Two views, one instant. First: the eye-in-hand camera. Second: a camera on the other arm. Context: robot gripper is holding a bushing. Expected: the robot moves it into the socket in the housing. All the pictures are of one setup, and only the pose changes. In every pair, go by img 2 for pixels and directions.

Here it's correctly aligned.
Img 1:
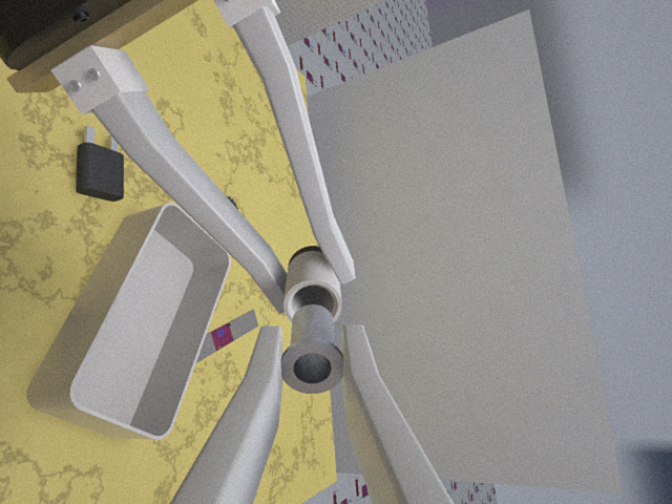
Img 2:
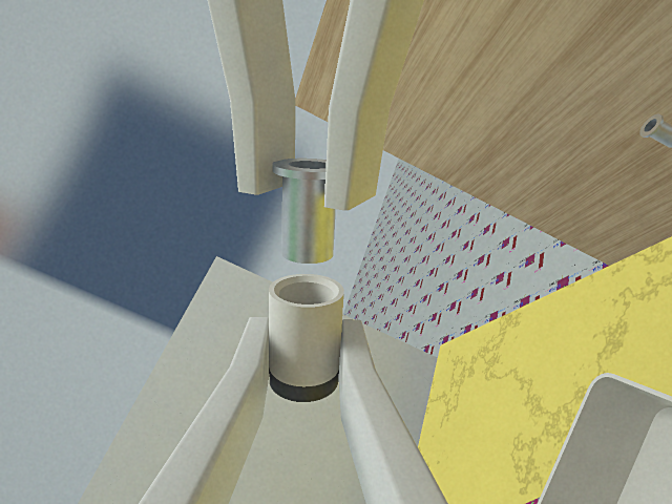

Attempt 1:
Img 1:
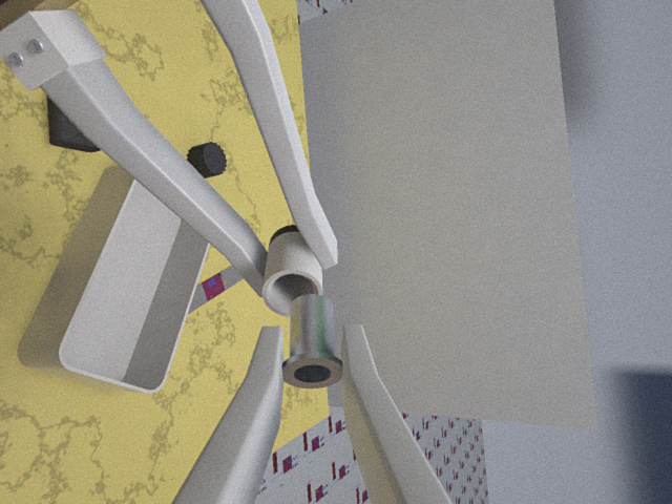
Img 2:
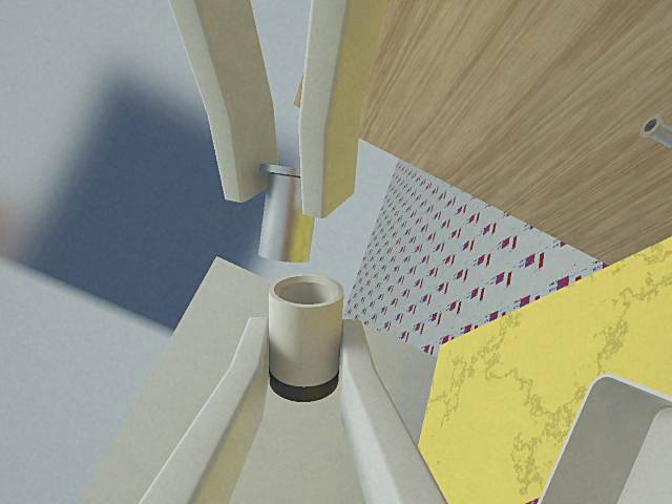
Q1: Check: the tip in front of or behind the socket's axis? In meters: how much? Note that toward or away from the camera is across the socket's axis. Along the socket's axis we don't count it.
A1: Behind, 0.0022 m
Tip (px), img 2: [283, 257]

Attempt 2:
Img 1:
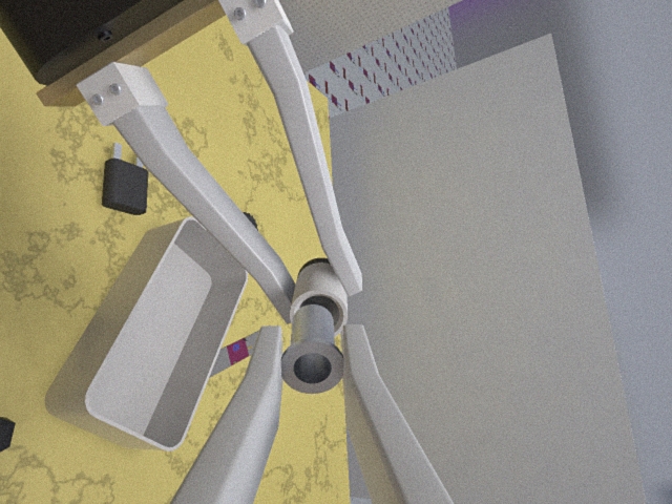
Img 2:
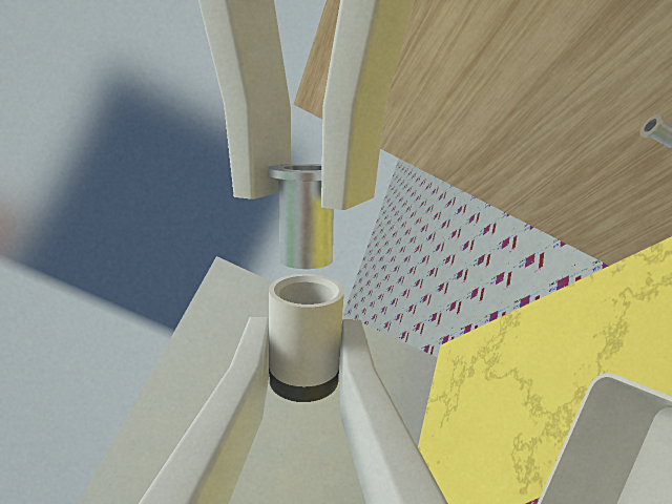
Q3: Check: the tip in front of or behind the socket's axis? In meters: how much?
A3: In front, 0.0041 m
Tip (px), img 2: [306, 260]

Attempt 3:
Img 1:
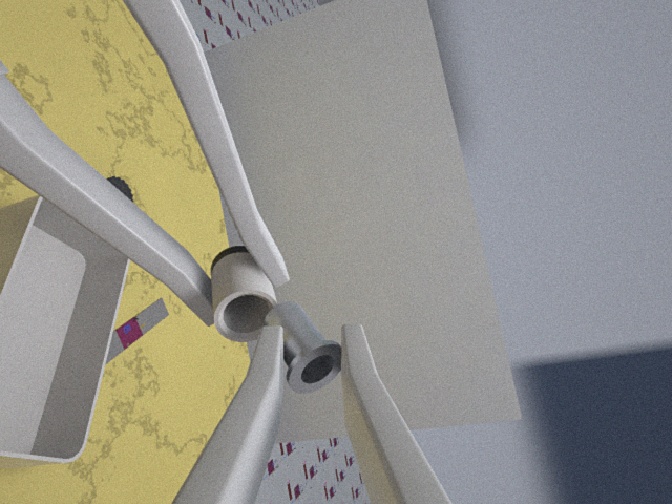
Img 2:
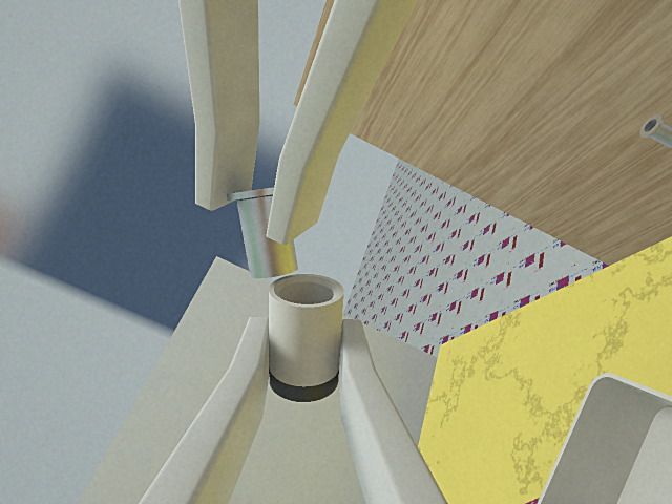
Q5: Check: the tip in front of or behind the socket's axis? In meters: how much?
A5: Behind, 0.0076 m
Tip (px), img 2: [274, 272]

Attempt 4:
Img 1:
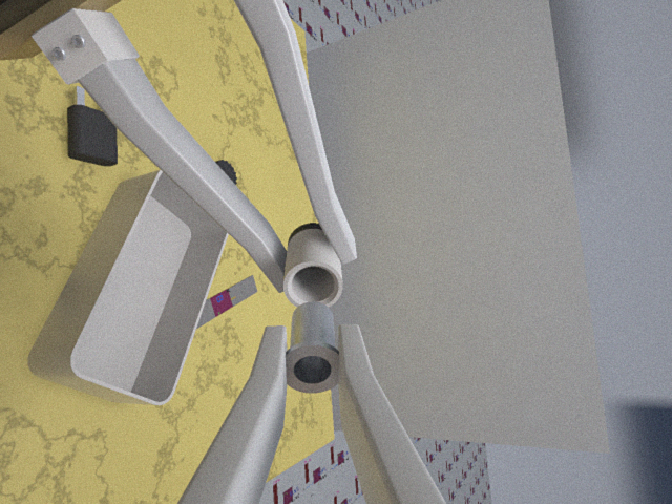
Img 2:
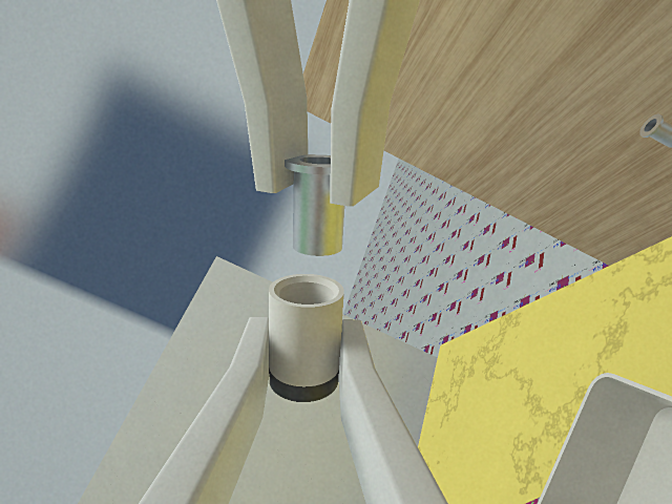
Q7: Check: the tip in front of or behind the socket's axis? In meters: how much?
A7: Behind, 0.0052 m
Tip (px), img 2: [317, 246]

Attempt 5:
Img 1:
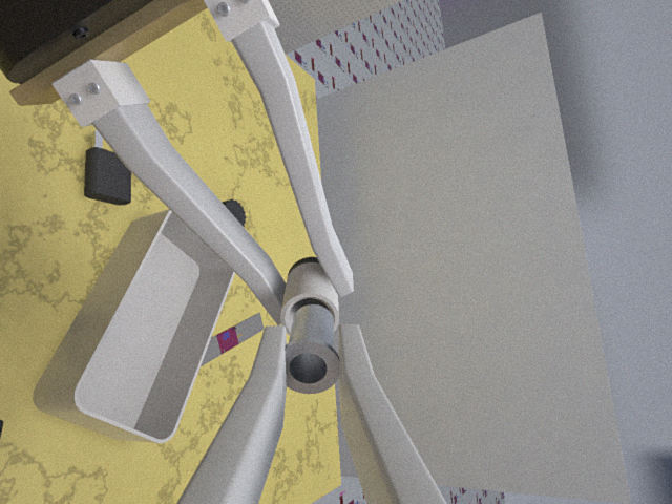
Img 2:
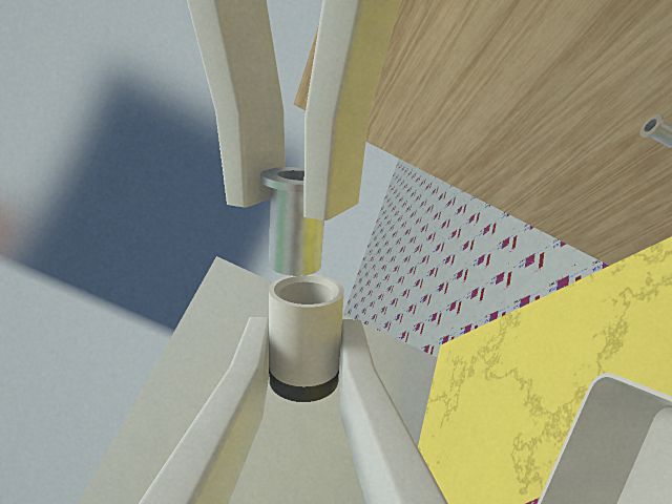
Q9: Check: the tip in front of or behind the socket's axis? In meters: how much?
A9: In front, 0.0031 m
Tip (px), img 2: [294, 264]
